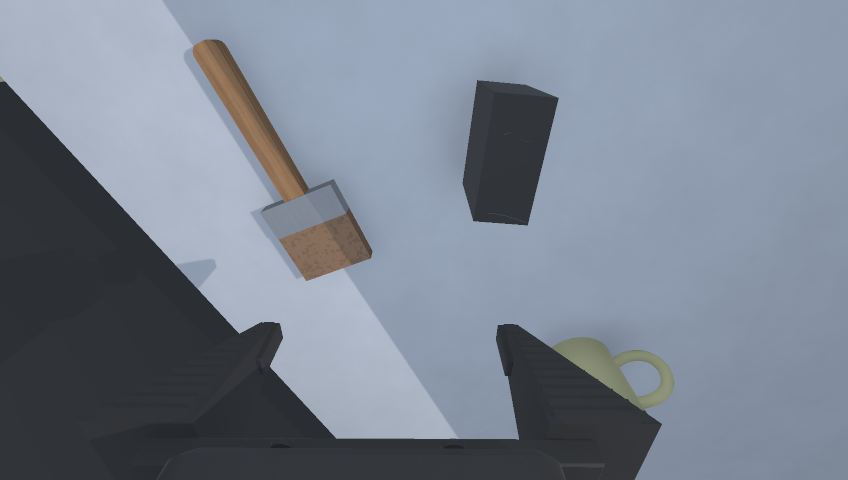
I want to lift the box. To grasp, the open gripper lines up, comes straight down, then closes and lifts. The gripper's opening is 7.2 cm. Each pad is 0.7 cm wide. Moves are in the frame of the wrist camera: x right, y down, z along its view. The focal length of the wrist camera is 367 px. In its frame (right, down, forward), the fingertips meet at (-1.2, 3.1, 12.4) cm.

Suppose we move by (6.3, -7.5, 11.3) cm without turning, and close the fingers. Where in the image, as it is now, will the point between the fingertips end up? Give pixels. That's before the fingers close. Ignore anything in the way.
(503, 170)

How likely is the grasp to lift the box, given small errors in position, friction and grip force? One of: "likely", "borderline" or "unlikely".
likely
